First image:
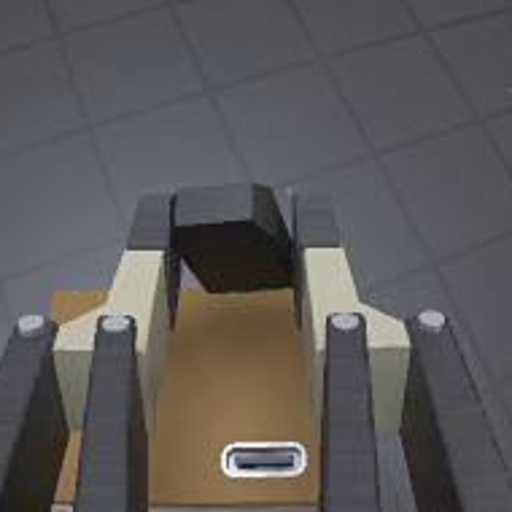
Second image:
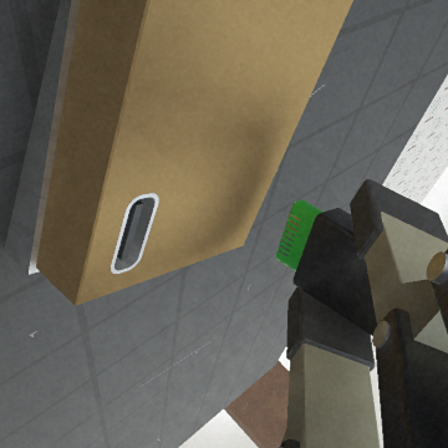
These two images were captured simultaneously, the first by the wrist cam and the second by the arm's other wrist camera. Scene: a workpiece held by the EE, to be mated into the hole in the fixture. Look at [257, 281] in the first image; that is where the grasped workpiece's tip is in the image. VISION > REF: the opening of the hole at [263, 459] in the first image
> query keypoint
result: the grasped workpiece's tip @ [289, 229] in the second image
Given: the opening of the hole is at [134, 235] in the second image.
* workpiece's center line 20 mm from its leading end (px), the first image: [241, 253]
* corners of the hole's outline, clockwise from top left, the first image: [225, 447], [301, 445], [302, 471], [225, 473]
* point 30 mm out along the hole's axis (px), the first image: [257, 439]
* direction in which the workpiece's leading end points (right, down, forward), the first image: [0.16, 0.41, 0.90]
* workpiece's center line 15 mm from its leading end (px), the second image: [331, 256]
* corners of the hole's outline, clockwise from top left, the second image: [132, 200], [157, 195], [136, 265], [111, 272]
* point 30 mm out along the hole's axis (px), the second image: [232, 321]
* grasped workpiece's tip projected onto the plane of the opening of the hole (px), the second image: [255, 203]
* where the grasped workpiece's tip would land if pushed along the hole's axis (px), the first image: [259, 299]

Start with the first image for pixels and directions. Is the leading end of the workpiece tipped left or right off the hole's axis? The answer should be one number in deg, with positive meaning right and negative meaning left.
8

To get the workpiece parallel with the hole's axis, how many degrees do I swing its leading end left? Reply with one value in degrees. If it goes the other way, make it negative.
8

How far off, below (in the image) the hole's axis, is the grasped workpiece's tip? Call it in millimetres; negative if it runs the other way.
-44

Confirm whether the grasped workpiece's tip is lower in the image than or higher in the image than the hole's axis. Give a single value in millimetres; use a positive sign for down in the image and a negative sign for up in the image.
-44

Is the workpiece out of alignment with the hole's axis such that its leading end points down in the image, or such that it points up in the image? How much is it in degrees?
2° up

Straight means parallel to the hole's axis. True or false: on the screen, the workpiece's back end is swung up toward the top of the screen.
False

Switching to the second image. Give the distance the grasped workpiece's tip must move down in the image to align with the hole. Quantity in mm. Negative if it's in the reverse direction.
25

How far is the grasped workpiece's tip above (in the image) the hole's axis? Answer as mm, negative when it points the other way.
25
